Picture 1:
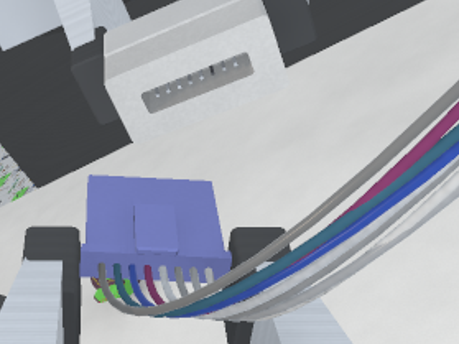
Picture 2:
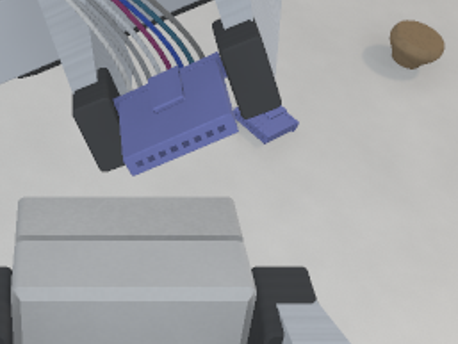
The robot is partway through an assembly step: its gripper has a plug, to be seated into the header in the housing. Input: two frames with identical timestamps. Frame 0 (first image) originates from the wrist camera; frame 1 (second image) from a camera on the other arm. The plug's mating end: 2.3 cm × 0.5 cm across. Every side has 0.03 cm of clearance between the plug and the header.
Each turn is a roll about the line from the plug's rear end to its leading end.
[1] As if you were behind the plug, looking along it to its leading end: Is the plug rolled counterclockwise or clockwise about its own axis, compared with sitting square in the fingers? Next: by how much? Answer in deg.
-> clockwise, 3.3°

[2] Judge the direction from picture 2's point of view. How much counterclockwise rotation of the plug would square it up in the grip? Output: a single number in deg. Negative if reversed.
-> -3.3

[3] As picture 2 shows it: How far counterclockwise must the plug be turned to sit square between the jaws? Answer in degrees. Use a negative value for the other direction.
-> -3.3

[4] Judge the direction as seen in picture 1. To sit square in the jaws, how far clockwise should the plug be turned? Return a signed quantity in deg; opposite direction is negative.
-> -3.3
